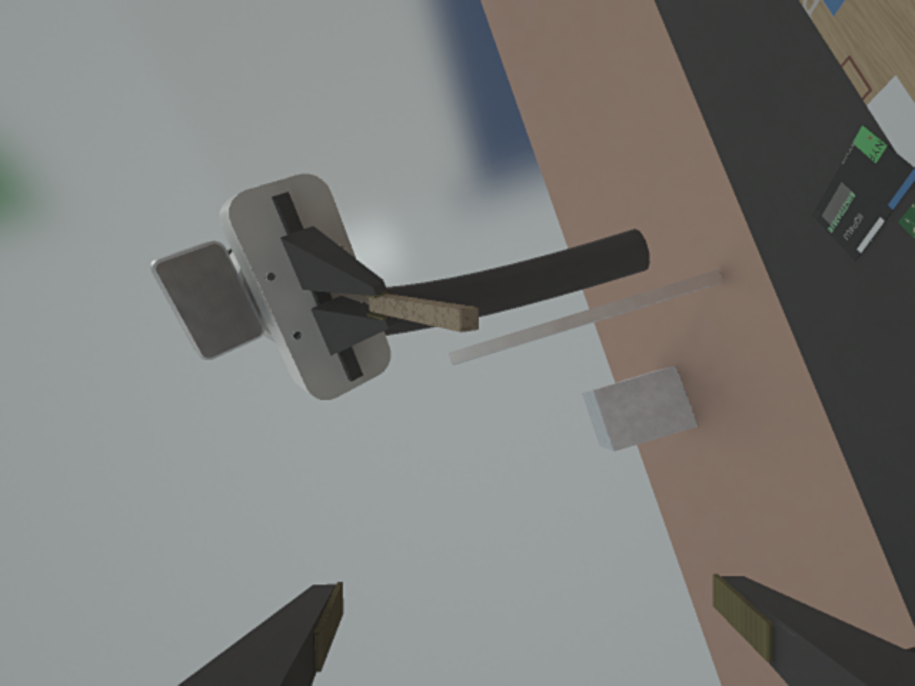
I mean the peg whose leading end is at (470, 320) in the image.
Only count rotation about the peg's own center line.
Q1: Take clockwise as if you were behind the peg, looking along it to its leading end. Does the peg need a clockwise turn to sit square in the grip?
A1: Yes
